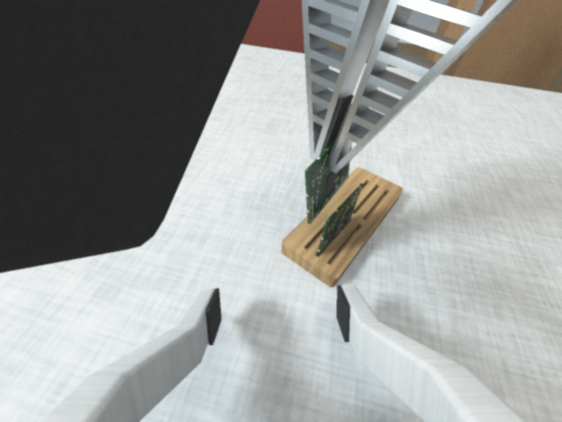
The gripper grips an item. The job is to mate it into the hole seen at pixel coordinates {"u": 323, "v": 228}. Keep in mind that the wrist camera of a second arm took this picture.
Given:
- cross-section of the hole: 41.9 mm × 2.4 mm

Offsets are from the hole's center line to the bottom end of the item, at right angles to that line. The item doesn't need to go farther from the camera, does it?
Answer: Yes, it does.
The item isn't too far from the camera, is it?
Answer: No, it isn't.
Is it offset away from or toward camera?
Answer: Toward
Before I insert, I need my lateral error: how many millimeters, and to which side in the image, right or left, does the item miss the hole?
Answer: 1.5 mm, left
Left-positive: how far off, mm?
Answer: 1.5 mm
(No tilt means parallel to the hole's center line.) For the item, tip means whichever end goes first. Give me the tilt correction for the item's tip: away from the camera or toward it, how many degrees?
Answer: Toward the camera, 7°
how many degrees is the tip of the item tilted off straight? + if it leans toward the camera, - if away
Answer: -7°
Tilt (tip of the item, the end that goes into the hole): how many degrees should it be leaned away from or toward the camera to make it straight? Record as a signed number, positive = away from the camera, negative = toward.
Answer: -7°
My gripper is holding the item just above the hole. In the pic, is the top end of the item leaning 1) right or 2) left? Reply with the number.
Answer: 2
